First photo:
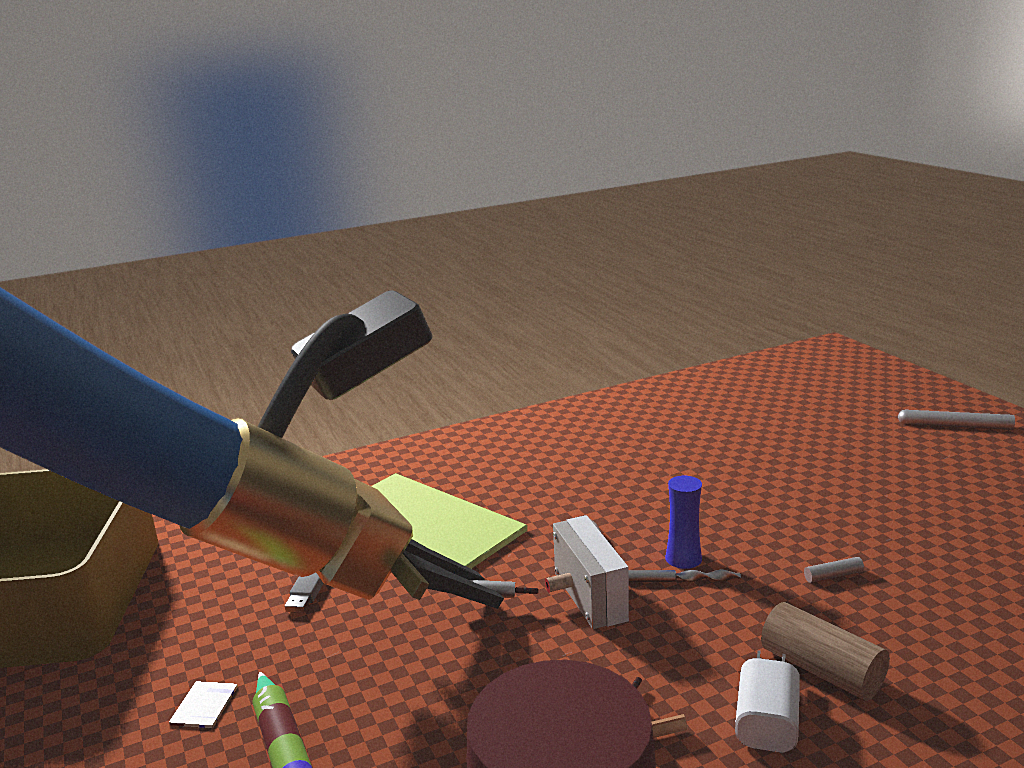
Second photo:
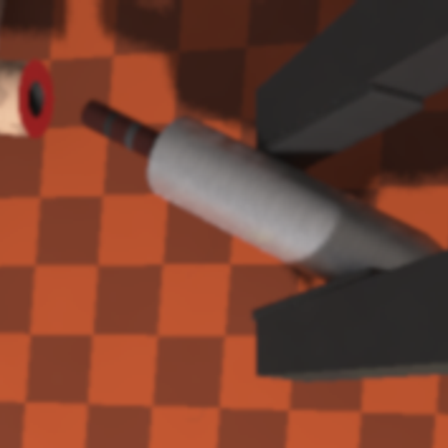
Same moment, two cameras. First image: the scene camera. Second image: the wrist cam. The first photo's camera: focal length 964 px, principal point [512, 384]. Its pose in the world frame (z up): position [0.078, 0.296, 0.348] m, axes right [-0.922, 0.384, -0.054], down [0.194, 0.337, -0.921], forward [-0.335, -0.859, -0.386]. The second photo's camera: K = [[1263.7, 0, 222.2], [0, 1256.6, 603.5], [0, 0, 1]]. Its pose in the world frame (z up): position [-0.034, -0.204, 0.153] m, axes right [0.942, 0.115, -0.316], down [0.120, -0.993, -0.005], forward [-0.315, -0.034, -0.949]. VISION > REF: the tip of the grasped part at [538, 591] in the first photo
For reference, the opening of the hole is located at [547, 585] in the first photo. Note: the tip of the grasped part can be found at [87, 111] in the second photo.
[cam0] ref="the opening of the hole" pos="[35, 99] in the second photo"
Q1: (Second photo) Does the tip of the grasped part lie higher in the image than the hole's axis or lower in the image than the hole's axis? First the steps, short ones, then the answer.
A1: Tip at [87, 111], hole at [35, 99]
Gap along the axis ≈ 5.9 mm
Pushed straight in, it lands at [45, 108]
Its miss has a component of 8.0 px down in the image
Scale that way ≈ 8.65 px/mm
Offset = 8.0 / 8.65 = 0.9 mm
Answer: Lower
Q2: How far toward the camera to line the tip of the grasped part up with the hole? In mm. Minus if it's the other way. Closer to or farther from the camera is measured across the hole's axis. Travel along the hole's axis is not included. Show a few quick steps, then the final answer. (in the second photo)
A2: The second photo: tip at [87, 111], hole at [35, 99]
The first photo: tip at [538, 591], hole at [547, 585]
Let g be the gap along the axis, d the offset away from the second photo's camera, and s the offset downward in the second photo
s ≈ 0.9 mm
In the second photo it looks 6.3 mm out along the axis: 0.87 g + 0.48 d = 6.3
In the first photo it looks 2.1 mm across the axis (down is positive): 0.95 d - 0.3 s = 2.1
Solving: g = 5.9 mm, d = 2.5 mm
Answer: 2.5
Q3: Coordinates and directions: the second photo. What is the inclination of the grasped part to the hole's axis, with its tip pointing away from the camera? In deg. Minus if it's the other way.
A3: 11
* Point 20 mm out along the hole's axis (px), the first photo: [515, 592]
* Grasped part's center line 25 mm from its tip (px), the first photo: [496, 589]
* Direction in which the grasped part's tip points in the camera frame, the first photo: [1.00, 0.04, -0.02]
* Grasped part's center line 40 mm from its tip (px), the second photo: [353, 247]
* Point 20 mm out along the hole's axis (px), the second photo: [186, 111]
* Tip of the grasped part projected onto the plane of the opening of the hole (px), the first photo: [547, 588]
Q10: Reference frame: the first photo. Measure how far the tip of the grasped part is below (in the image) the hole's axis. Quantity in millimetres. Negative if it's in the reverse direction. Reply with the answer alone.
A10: 2.1
